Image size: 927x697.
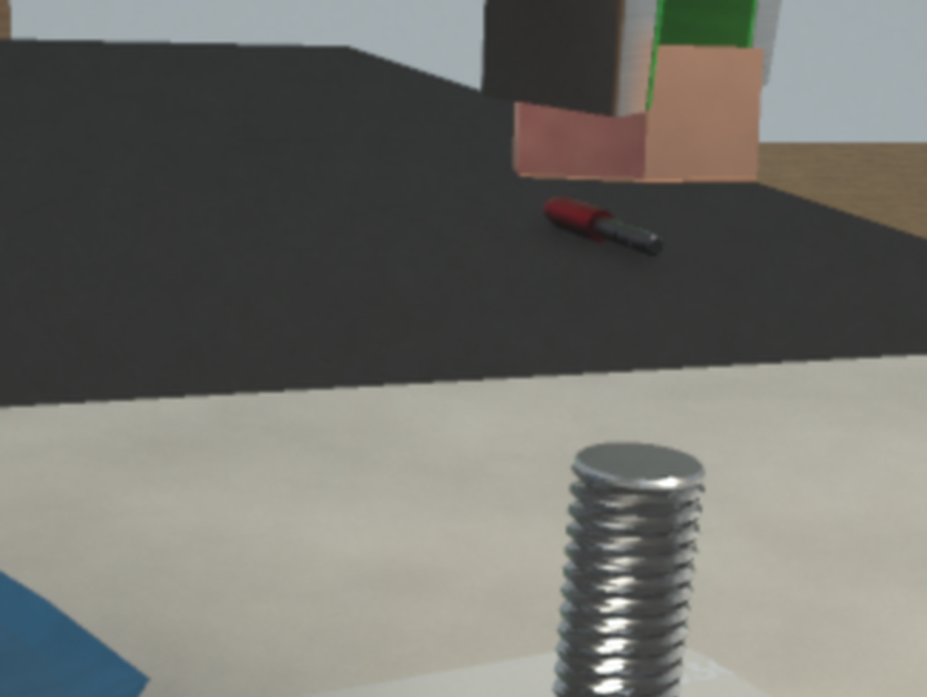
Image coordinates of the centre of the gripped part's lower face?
(631,175)
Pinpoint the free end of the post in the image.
(639,460)
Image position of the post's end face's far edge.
(641,443)
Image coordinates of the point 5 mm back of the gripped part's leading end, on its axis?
(632,129)
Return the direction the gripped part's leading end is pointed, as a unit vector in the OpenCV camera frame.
[-0.02, 0.96, 0.27]
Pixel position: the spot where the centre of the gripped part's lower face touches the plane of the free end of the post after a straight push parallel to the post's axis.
(604,453)
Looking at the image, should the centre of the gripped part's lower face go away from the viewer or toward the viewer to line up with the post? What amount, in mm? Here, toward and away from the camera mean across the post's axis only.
2 mm toward
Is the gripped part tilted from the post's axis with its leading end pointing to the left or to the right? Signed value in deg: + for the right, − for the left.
3.4
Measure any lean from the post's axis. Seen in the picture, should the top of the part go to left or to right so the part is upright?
right
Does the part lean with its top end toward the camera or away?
away
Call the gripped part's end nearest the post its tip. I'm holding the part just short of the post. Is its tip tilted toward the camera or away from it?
Toward the camera.
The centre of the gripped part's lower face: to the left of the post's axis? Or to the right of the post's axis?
left
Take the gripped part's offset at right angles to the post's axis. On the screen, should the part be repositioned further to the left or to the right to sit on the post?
It should be repositioned further to the right.
